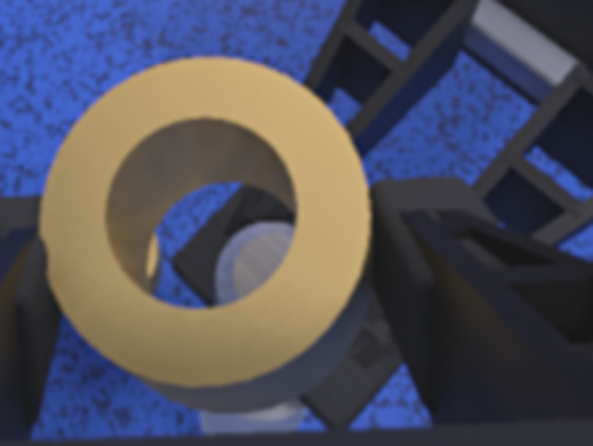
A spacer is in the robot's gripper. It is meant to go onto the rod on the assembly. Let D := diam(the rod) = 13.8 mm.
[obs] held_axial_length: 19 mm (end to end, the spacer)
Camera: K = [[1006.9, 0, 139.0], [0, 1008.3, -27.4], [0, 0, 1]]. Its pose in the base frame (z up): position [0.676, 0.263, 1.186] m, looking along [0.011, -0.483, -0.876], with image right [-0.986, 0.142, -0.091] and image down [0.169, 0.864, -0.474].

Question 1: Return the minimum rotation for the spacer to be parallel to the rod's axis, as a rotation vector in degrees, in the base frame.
[-1, -8, 0]
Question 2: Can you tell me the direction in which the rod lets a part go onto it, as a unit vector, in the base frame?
[0.03, 0.03, -1.00]
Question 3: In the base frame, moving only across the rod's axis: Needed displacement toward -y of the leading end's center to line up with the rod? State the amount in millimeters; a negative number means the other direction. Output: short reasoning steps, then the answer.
Move to the right ≈ 5.6 mm, along [-0.99, 0.14, -0.02]
Move toward the bottom of the picture ≈ -1.7 mm, along [0.14, 0.99, 0.03]
y: 5.6 × 0.14 + -1.7 × 0.99 = -0.9 mm
Answer: 0.9
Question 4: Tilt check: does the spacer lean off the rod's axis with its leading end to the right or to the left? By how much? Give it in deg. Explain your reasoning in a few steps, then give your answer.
Leading end at (228, 262)
10 mm back along its center line: (214, 236)
If it were straight, that would be at (229, 235)
The difference has a component of 14.9 px to the left
At about 10.43 px/mm, that's 14.9 / 10.43 = 1.4 mm
Its back end leans asin(1.4 / 10) = 8° that way, so its leading end points to the right
Answer: Right, 8°
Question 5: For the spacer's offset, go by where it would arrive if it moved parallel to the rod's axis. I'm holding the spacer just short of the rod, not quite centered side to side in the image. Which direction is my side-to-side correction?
Rightward.
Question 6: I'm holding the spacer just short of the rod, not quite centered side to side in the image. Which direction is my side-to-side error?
Leftward.
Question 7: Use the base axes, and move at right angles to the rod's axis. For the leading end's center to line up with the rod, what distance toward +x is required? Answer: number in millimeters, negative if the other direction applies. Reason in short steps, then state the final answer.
Move to the right ≈ 5.6 mm, along [-0.99, 0.14, -0.02]
Move toward the bottom of the picture ≈ -1.7 mm, along [0.14, 0.99, 0.03]
x: 5.6 × -0.99 + -1.7 × 0.14 = -5.8 mm
Answer: -5.8
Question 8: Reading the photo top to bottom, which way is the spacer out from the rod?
Toward the bottom
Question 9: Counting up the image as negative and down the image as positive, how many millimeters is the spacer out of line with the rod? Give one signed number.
+1.7 mm
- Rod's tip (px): (275, 275)
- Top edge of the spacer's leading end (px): (222, 130)
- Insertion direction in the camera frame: [0.07, 0.50, 0.86]
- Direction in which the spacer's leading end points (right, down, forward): [0.21, 0.49, 0.85]
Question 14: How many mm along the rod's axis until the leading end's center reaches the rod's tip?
Can't tell exactly from nearly end-on: probably 10 to 24 mm. A look from the side would help.
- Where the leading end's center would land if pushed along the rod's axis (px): (227, 291)
